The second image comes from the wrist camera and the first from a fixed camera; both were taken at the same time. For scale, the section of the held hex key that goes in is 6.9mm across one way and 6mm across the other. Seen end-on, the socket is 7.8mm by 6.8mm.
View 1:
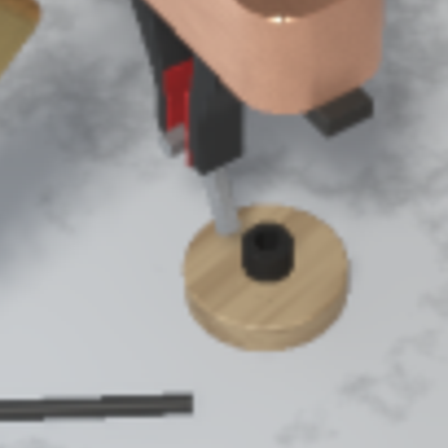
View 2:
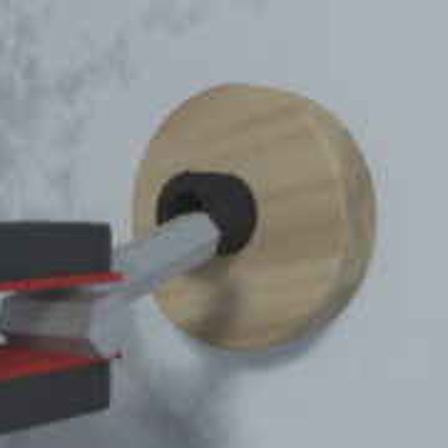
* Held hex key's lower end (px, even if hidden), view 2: [201, 233]
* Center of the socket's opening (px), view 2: [186, 214]
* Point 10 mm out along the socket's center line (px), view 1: [267, 214]
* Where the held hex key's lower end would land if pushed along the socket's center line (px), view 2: [240, 231]

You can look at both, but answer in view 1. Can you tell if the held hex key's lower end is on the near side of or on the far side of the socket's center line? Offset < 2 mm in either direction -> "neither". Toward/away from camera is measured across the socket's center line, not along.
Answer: Near side

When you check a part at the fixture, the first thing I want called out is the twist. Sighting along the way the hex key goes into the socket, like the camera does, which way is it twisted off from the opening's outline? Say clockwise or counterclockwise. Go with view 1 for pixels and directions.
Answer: clockwise
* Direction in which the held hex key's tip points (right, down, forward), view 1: [0.20, 0.79, 0.57]
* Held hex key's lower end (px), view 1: [228, 228]

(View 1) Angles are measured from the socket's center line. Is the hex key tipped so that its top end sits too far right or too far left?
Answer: left

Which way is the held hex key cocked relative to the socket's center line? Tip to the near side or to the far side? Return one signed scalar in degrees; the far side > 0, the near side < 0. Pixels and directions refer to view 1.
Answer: -13
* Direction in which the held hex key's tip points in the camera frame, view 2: [0.62, -0.28, 0.73]
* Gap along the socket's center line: 8.8 mm
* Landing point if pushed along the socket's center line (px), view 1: [229, 251]
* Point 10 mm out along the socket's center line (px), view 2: [141, 215]
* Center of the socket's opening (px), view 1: [267, 240]
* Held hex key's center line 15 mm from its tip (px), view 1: [215, 180]
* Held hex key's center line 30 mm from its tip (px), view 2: [45, 316]

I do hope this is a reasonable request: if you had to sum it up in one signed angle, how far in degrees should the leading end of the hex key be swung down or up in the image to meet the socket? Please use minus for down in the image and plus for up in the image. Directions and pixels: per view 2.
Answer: -17°
